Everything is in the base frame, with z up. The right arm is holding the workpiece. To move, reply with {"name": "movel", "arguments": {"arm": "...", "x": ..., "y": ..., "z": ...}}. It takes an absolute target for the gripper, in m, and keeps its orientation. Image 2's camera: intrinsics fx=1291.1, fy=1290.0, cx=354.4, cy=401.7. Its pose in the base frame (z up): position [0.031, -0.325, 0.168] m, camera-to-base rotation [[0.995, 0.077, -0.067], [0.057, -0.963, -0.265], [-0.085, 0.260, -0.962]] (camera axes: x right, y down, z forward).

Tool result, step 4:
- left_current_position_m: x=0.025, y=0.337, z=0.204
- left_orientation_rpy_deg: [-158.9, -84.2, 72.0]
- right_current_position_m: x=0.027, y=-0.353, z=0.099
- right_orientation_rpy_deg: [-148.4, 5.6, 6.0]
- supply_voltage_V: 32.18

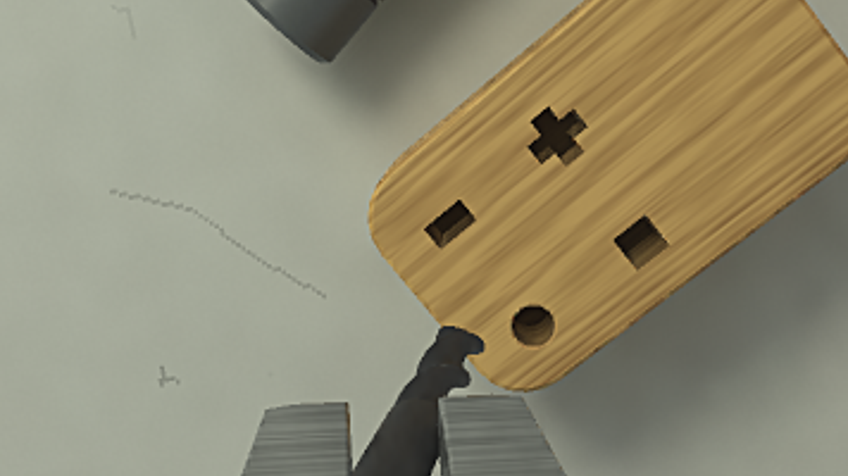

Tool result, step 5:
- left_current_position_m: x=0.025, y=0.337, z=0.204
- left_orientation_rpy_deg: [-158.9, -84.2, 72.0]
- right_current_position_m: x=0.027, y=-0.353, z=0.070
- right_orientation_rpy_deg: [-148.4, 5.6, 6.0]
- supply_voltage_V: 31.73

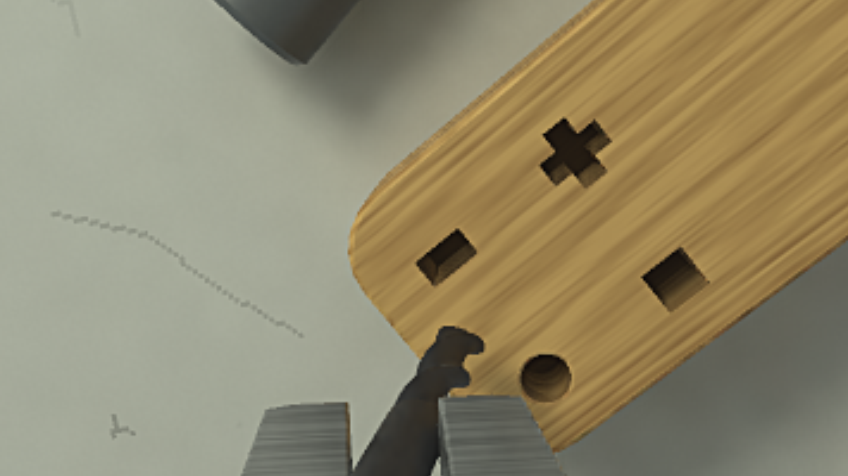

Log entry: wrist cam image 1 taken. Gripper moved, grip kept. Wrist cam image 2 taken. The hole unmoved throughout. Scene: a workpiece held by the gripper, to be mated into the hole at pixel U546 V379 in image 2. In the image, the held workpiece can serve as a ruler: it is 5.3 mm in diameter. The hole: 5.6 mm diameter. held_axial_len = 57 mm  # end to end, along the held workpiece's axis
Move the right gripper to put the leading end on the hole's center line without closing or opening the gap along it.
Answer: {"name": "movel", "arguments": {"arm": "right", "x": 0.037, "y": -0.358, "z": 0.070}}

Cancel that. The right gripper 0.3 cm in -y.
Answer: {"name": "movel", "arguments": {"arm": "right", "x": 0.027, "y": -0.356, "z": 0.070}}
